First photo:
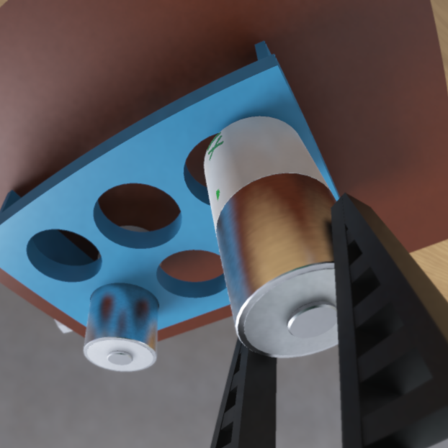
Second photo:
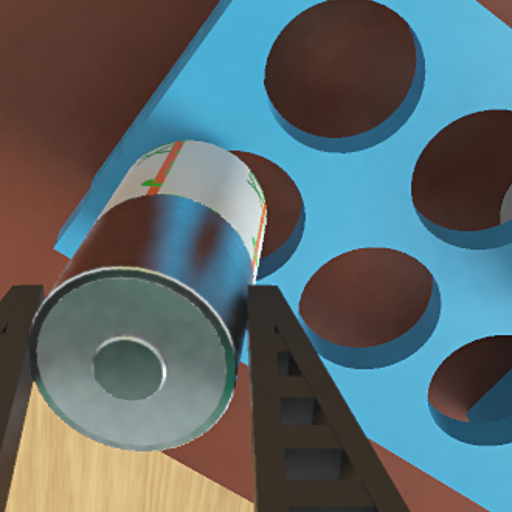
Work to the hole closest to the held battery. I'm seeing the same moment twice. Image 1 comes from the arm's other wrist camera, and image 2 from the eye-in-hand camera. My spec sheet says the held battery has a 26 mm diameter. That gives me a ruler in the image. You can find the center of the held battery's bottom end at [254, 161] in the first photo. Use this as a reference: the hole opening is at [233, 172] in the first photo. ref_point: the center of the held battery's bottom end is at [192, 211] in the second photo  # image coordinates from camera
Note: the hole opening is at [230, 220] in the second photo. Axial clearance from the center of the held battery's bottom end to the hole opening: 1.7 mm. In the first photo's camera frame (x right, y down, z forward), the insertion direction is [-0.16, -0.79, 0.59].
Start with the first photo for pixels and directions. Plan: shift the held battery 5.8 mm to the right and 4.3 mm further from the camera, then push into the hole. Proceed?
Not yet. That move goes the wrong way. Tilt the held battery's tail end 7 degrees to the left and 4 degrees further from the camera, pivoting on its tip. Move the held battery 5.8 mm to the left and 4.3 mm further from the camera. Then guide it straight in.
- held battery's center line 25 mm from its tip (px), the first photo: [277, 223]
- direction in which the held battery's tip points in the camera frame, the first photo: [-0.27, -0.72, 0.64]
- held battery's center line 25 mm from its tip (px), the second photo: [166, 274]
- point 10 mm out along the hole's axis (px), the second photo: [231, 246]
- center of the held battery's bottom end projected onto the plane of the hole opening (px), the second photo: [192, 207]
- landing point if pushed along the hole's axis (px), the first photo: [254, 157]
